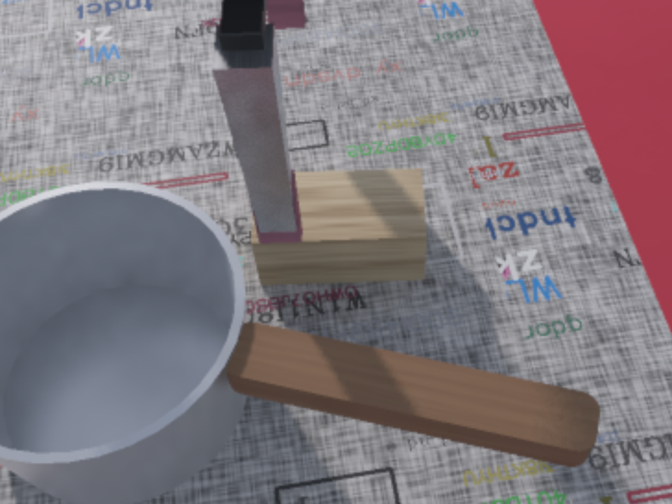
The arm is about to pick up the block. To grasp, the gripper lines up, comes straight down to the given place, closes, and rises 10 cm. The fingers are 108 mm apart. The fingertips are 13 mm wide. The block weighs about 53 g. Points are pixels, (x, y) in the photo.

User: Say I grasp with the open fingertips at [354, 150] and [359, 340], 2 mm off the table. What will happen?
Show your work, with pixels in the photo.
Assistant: Way in: clear.
The fingers overlap it by 30 mm from their tips.
Width at the pads: 37 mm
Once gripped, the pads press on it head-on.
Weight: about 53 g
Center of mass: [340, 227], 7 mm horizontally from the middle of where it's gripped
The pads can hold that.
Answer: It's held firmly, and lifts cleanly.
